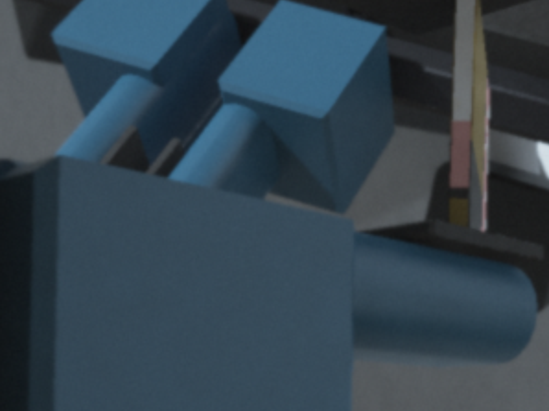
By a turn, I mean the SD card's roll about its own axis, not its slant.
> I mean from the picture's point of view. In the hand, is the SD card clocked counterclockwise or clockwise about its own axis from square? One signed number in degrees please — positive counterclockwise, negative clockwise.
-1.1
